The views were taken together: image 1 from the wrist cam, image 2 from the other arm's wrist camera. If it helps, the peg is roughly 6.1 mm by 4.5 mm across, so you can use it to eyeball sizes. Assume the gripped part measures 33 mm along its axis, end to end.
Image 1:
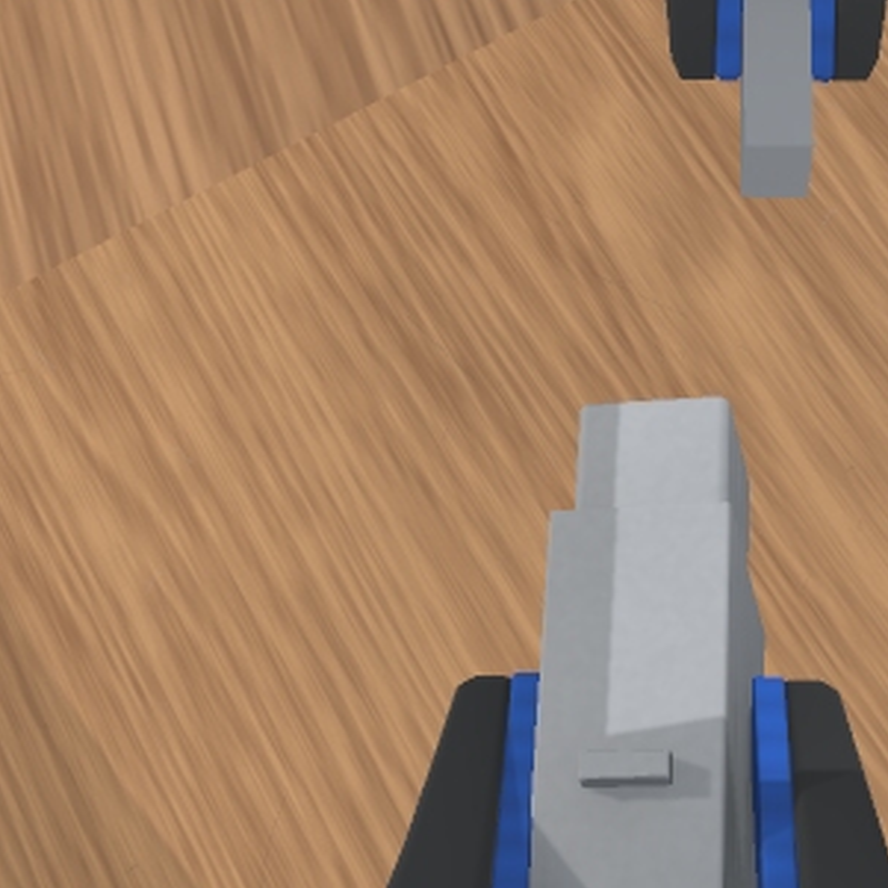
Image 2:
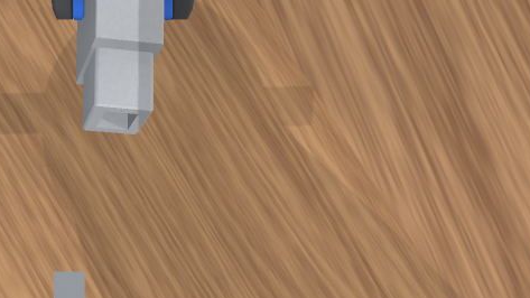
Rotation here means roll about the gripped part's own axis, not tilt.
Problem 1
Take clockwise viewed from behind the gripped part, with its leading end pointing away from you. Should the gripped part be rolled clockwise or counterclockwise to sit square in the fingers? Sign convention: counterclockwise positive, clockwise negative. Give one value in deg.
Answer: -10

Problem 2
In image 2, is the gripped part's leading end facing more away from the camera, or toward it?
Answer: toward

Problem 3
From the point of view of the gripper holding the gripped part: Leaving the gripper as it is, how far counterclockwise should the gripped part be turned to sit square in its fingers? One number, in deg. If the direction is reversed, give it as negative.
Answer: -10

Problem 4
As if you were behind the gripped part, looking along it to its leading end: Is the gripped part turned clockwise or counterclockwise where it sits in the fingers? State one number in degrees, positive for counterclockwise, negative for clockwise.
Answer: 10

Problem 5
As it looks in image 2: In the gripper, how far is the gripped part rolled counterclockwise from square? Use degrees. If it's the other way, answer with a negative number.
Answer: -10
